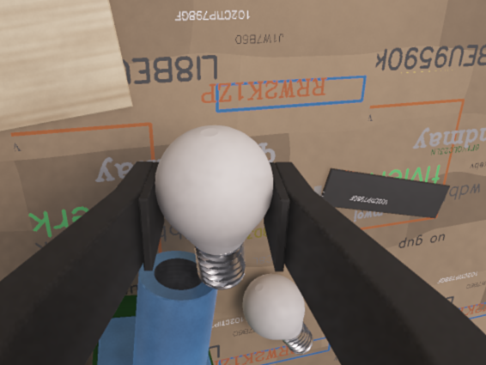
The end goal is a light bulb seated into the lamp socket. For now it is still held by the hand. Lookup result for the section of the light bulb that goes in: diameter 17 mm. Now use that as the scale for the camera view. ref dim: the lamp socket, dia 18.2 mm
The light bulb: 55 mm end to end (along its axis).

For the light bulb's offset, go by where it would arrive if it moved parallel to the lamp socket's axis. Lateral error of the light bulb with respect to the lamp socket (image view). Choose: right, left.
Right

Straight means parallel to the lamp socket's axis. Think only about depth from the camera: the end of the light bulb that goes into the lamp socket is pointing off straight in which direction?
Away from the camera

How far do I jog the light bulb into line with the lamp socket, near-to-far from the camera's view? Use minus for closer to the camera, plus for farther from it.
+2.1 mm

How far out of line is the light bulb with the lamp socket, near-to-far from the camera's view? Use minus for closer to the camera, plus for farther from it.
-2.1 mm

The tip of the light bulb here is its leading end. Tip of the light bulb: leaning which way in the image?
Right
